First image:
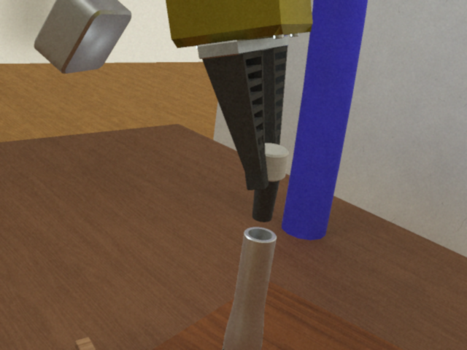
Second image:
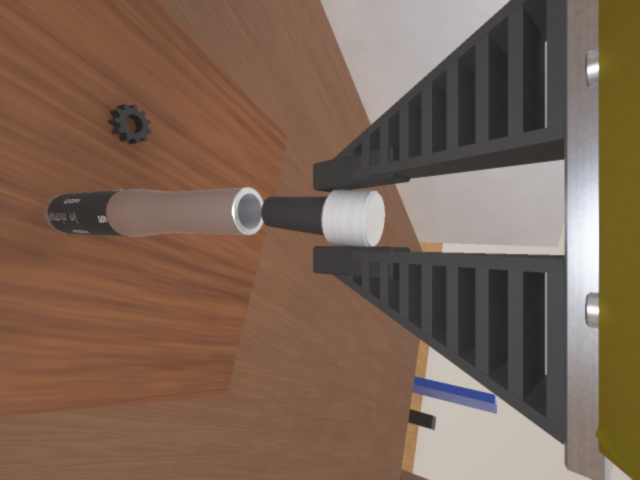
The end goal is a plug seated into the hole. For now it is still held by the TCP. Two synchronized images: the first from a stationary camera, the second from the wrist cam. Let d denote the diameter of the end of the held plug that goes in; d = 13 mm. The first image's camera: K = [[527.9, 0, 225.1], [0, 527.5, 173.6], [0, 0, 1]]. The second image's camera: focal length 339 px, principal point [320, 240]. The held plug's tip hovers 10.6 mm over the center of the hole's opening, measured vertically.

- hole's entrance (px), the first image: [260, 234]
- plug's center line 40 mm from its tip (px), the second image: [372, 219]

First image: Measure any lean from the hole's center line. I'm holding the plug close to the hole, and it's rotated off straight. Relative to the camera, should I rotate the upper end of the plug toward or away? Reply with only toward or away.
away
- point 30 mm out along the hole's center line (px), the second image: [316, 210]
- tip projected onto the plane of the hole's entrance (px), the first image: [259, 234]
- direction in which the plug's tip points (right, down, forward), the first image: [-0.10, 0.90, 0.41]
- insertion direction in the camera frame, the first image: [-0.12, 0.93, 0.35]
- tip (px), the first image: [261, 217]
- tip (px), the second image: [270, 211]

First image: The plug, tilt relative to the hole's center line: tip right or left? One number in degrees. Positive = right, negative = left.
1
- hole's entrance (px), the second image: [250, 211]
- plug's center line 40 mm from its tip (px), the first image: [271, 150]
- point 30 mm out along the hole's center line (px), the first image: [268, 185]
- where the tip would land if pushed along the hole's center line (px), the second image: [249, 212]
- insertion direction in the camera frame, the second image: [-0.87, -0.03, 0.49]
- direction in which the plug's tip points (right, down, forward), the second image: [-0.87, -0.11, 0.49]
